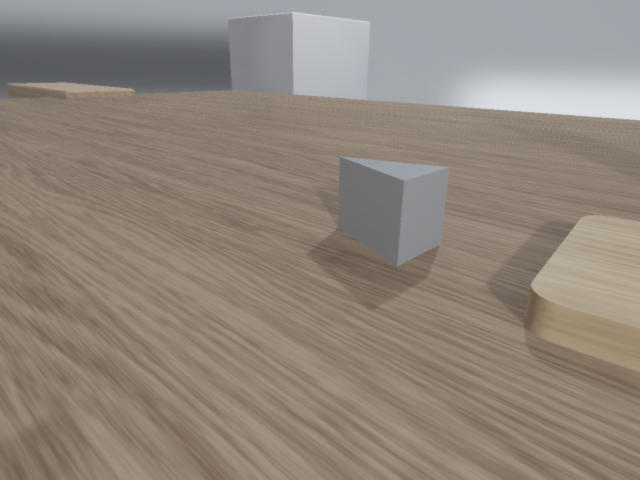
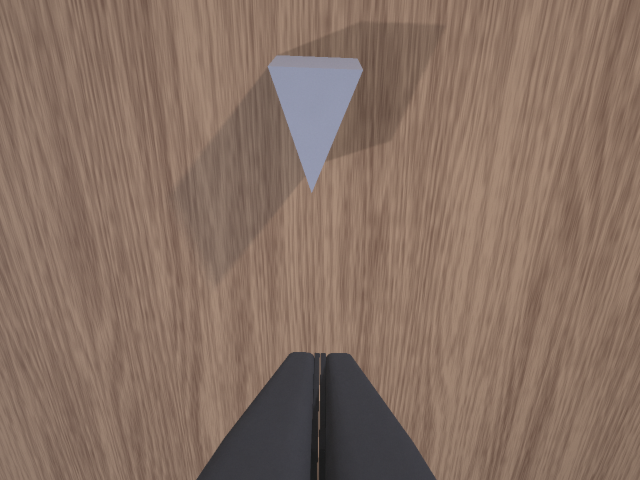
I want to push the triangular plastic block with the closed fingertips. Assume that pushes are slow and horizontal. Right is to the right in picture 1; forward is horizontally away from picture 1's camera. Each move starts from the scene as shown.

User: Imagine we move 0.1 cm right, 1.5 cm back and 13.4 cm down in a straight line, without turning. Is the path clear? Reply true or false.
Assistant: false

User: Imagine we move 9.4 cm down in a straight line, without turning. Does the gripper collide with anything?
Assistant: No.

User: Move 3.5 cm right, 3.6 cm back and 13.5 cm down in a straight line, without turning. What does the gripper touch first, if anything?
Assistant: The triangular plastic block
